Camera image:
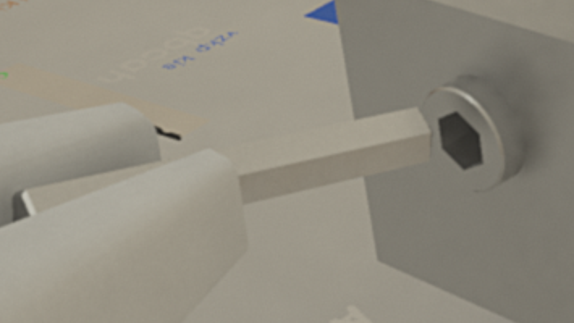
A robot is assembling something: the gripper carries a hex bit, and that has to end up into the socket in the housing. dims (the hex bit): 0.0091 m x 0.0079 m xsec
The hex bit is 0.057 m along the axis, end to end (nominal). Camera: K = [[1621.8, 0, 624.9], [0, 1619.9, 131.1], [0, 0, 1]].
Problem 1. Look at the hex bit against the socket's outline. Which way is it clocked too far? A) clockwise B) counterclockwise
A
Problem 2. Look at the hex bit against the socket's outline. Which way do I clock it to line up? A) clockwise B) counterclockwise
B
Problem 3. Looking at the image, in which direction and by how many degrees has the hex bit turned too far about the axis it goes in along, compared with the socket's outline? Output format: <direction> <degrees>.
clockwise 5
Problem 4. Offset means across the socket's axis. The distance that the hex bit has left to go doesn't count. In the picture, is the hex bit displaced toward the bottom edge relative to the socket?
No
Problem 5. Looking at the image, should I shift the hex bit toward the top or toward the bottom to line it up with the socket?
Shift it toward the bottom of the image.
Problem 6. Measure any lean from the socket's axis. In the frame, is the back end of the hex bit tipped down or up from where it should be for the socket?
up
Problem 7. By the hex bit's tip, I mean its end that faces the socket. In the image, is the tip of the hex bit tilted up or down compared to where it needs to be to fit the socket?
down
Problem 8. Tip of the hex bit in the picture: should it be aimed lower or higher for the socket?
higher
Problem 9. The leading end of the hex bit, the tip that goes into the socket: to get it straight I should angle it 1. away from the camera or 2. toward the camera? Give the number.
1
